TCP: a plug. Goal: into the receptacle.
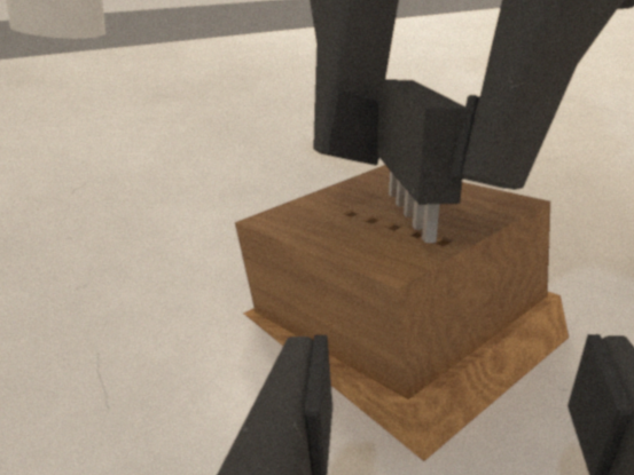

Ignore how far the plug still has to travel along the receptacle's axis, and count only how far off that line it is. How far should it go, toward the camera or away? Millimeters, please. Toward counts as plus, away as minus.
-4.5 mm

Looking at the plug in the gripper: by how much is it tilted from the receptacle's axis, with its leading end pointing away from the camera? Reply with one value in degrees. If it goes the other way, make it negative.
-3

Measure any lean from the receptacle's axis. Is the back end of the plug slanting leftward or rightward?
It slants rightward.

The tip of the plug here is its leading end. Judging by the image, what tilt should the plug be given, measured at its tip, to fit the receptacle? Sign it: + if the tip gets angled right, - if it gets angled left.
9°

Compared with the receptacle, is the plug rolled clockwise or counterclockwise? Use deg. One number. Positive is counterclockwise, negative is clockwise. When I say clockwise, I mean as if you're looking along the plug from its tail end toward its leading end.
-32

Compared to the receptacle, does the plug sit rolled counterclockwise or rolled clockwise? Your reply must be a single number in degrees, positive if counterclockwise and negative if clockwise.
-32

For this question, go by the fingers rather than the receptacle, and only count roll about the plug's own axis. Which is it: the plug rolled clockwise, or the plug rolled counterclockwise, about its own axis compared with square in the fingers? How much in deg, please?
clockwise, 31 degrees
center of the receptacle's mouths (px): (394, 226)
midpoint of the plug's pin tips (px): (409, 215)
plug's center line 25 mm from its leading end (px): (417, 109)
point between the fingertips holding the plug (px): (409, 170)
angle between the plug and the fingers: 18 degrees
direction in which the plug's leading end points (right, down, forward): [-0.06, 0.91, 0.41]
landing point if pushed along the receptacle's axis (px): (411, 232)
